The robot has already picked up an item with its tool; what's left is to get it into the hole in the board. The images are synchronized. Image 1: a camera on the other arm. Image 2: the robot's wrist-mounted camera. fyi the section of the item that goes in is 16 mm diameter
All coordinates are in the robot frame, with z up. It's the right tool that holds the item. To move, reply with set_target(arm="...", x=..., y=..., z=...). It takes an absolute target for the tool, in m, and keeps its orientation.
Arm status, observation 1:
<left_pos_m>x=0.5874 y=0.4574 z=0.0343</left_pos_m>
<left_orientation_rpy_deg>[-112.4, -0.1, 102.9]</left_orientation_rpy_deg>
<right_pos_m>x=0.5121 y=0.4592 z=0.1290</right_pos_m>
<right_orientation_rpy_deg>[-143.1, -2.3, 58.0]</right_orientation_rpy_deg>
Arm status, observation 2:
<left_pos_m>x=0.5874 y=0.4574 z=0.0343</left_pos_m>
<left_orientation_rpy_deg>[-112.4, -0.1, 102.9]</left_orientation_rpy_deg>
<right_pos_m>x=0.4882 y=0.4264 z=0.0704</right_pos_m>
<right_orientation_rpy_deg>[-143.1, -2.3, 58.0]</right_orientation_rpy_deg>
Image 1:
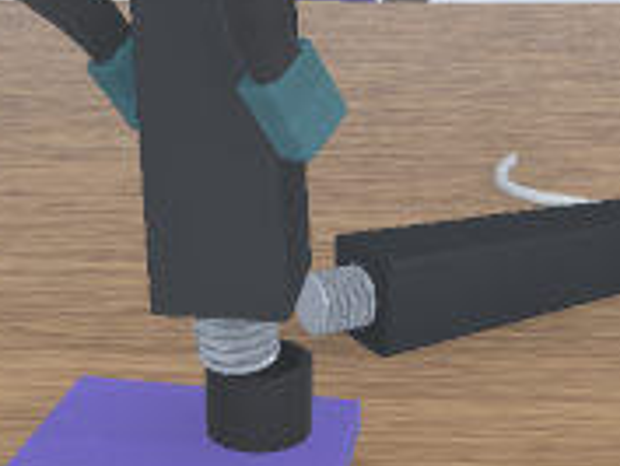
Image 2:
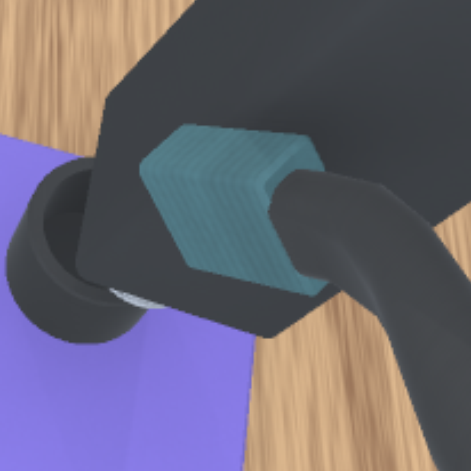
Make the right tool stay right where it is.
set_target(arm="right", x=0.4882, y=0.4264, z=0.0704)
